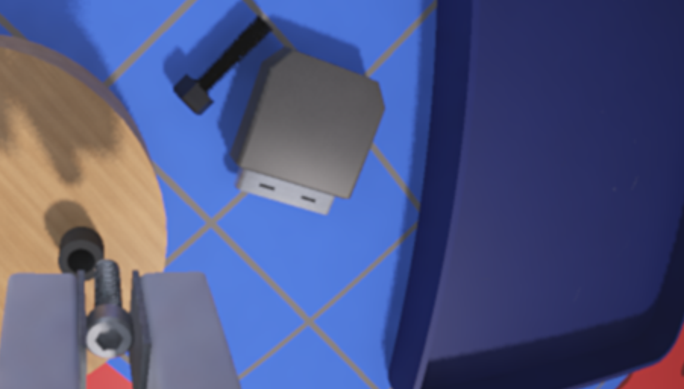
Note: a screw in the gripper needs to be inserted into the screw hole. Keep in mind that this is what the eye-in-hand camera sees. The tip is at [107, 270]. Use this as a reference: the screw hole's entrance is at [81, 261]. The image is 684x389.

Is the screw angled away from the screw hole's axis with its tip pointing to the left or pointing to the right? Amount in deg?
0°
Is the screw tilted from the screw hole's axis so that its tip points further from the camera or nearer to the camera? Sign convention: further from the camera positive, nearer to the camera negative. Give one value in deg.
0
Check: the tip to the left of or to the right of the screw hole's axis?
Right
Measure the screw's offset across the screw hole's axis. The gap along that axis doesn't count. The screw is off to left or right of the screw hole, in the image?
Right
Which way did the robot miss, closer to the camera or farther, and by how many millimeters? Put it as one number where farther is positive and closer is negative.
-3 mm
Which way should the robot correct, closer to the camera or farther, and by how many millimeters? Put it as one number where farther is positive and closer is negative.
+3 mm
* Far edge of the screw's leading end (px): [106, 281]
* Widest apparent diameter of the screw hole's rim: 28 px
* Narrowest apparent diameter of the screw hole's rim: 25 px
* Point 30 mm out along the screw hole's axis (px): [77, 329]
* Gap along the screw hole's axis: 10 mm
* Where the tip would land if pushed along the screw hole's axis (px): [106, 250]
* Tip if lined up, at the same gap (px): [79, 281]
